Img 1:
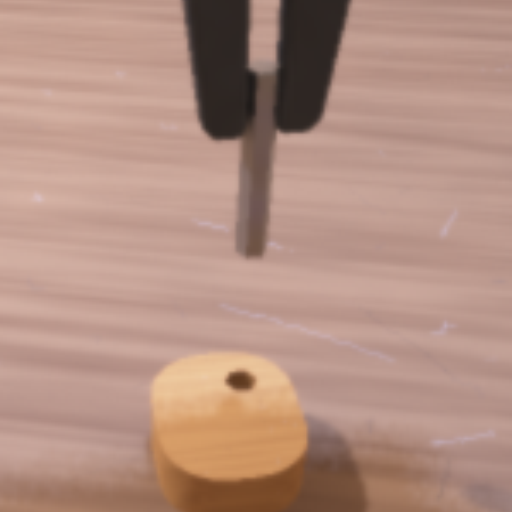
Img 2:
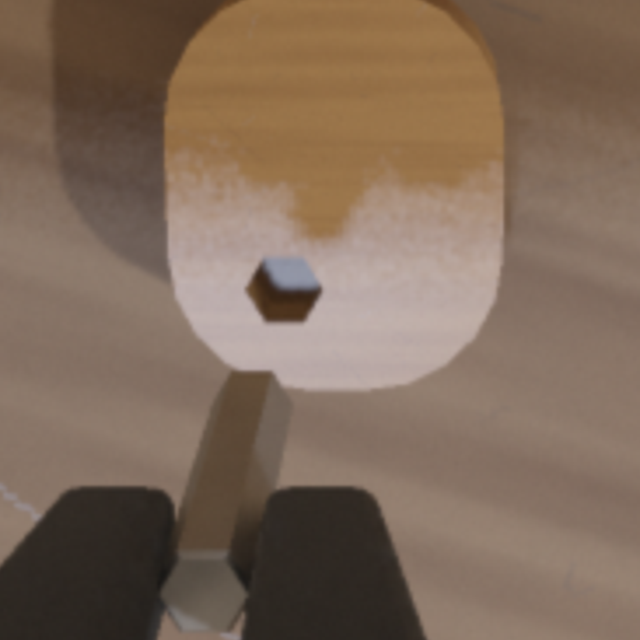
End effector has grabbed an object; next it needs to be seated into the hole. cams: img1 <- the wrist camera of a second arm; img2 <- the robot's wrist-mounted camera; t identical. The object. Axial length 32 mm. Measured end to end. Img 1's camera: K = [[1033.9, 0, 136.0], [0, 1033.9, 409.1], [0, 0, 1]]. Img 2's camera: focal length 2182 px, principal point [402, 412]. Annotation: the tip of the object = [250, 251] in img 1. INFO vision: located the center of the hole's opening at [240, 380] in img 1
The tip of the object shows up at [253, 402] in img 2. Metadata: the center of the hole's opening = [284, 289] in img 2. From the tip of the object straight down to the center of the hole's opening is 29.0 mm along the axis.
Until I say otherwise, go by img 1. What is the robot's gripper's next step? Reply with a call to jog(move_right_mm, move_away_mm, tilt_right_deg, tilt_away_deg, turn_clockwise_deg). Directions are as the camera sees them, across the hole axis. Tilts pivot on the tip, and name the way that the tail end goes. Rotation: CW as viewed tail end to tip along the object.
jog(0.0, 0.0, 0, 0, 0)
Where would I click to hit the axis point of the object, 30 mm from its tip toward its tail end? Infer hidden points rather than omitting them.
[262, 79]
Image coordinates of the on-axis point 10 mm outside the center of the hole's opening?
[244, 339]
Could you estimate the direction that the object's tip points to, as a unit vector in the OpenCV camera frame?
[0.02, 0.72, 0.69]
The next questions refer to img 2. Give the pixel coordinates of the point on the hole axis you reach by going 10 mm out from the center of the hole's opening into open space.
[274, 324]
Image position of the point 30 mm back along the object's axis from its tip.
[207, 579]
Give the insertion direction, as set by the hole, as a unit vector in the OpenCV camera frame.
[0.02, -0.31, 0.95]
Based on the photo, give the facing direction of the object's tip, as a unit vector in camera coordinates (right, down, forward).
[0.02, -0.32, 0.95]
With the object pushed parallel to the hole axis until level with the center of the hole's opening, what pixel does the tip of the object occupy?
[284, 289]
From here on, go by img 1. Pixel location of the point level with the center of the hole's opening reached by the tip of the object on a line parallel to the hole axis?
[240, 380]
